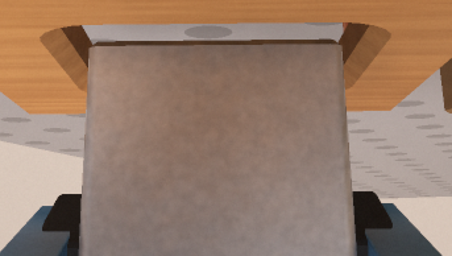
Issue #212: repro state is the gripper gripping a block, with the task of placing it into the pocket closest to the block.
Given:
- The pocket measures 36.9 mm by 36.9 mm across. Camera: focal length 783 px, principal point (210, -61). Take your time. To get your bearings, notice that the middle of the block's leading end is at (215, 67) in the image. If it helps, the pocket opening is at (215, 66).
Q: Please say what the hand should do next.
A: It's lined up and straight, so push it straight in.
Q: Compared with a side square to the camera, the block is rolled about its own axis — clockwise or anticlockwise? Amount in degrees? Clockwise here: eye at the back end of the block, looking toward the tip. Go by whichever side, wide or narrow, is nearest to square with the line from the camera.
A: 0°
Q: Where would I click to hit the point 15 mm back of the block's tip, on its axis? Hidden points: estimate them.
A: (216, 185)
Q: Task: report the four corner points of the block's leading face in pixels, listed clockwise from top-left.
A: (95, 41), (335, 39), (309, 87), (122, 89)
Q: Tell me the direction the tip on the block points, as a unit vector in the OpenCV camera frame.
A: [-0.01, -0.93, 0.38]
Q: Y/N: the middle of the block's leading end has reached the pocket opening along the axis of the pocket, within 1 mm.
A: Yes
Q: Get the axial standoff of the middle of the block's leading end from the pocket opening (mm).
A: 0.2
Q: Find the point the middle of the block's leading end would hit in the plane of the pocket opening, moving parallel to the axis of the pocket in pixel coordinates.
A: (215, 66)
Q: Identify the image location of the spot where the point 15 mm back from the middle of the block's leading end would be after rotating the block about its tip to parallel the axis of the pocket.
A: (216, 185)
